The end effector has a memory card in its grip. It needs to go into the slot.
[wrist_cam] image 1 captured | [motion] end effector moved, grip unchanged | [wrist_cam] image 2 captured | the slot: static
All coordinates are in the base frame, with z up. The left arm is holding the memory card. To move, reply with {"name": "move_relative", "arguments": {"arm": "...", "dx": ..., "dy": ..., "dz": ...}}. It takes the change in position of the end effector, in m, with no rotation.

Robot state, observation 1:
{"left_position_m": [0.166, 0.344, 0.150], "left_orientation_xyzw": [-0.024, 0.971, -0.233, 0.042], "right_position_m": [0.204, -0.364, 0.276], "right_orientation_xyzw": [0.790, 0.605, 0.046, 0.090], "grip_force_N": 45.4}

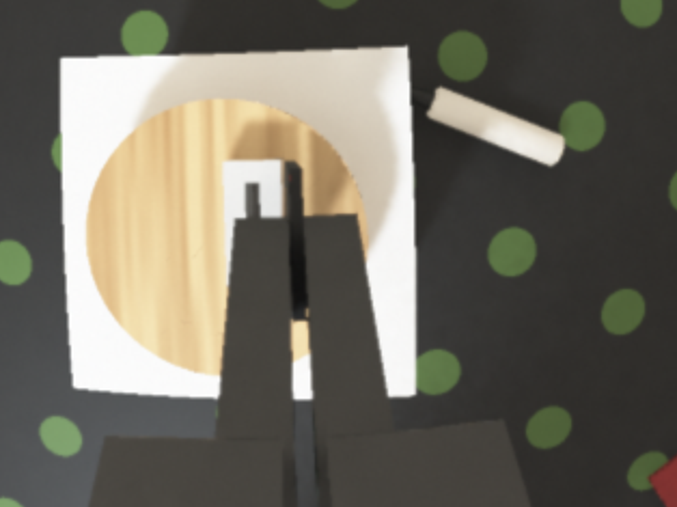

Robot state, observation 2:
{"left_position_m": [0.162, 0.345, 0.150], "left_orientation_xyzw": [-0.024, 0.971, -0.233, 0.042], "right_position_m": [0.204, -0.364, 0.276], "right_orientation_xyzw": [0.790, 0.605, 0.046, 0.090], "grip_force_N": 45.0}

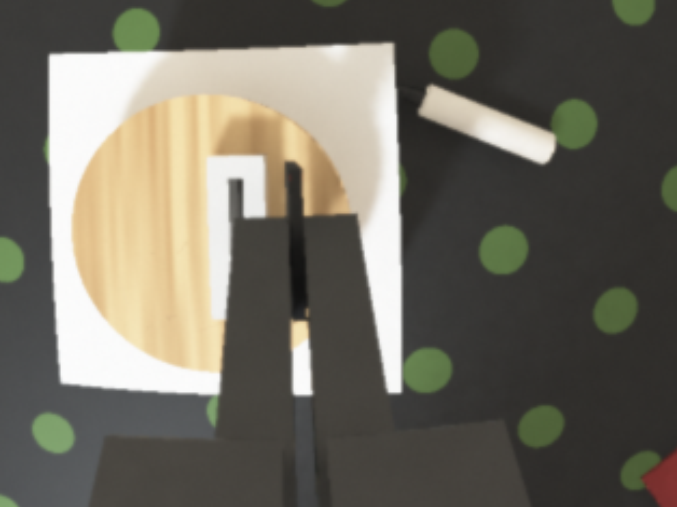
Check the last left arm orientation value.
[-0.024, 0.971, -0.233, 0.042]
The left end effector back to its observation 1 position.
{"name": "move_relative", "arguments": {"arm": "left", "dx": 0.004, "dy": -0.001, "dz": 0.000}}
